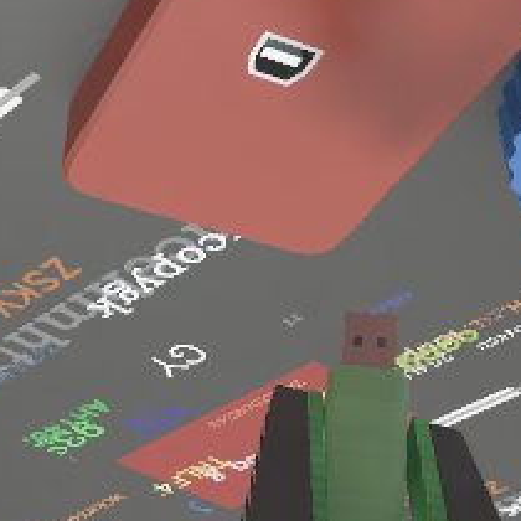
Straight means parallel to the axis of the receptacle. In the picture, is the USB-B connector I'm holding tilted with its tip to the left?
No
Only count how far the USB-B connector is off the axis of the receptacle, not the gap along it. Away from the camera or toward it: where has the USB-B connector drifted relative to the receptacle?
Away from it
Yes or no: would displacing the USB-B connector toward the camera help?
Yes
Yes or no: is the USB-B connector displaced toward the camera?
No
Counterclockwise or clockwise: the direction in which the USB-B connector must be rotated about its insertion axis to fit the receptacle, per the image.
clockwise
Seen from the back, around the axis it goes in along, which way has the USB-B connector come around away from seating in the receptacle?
Counterclockwise
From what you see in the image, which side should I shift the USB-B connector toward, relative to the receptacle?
The left
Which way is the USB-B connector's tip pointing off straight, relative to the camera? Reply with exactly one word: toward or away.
away
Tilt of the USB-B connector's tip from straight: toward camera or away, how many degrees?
Away, 9°
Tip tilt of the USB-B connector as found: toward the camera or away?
As found, the tip is tilted 9° away from the camera.
